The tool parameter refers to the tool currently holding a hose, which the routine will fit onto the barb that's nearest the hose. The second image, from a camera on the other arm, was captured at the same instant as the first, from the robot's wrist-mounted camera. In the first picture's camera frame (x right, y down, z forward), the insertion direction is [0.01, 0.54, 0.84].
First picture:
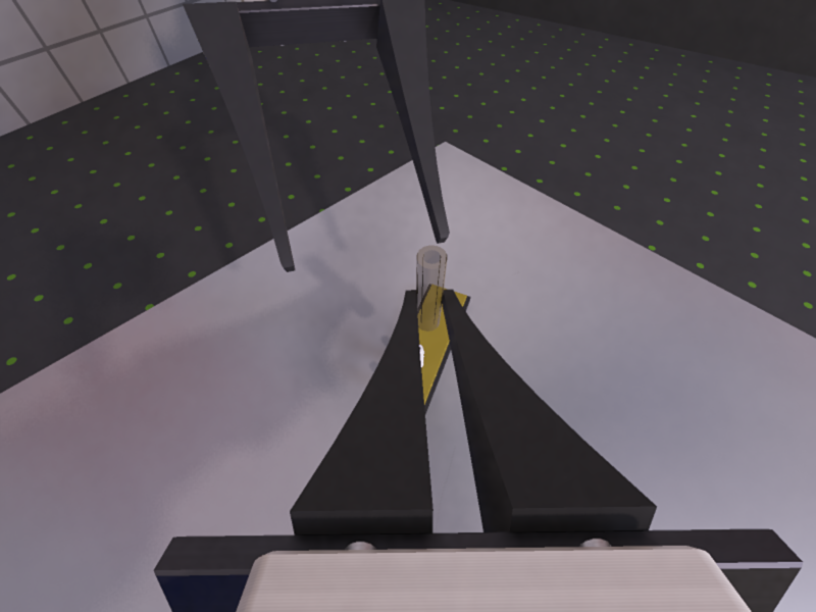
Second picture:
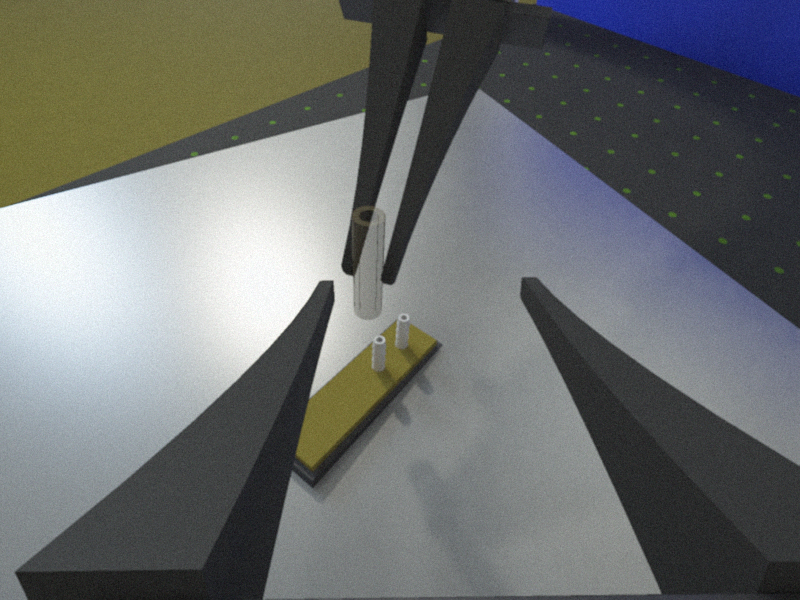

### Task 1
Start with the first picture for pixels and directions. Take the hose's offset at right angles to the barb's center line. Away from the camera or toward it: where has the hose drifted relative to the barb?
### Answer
Away from it
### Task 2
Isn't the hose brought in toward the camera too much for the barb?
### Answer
No
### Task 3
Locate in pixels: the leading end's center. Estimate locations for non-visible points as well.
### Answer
[427, 321]
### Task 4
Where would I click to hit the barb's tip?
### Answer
[418, 348]
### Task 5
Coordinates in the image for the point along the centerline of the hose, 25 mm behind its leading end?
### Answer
[429, 293]
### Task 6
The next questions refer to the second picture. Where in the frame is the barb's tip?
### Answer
[379, 339]
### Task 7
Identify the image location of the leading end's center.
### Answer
[367, 309]
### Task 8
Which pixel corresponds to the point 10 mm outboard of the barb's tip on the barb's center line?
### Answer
[380, 326]
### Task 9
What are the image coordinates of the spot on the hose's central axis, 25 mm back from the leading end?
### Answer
[368, 268]
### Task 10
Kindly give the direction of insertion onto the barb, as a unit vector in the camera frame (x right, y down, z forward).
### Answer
[-0.05, 0.69, 0.72]
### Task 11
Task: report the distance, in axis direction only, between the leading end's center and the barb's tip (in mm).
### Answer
24
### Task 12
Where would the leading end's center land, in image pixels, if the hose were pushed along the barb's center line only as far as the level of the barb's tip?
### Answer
[367, 343]
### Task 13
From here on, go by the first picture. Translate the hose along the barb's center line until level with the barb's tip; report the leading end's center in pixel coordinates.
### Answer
[426, 342]
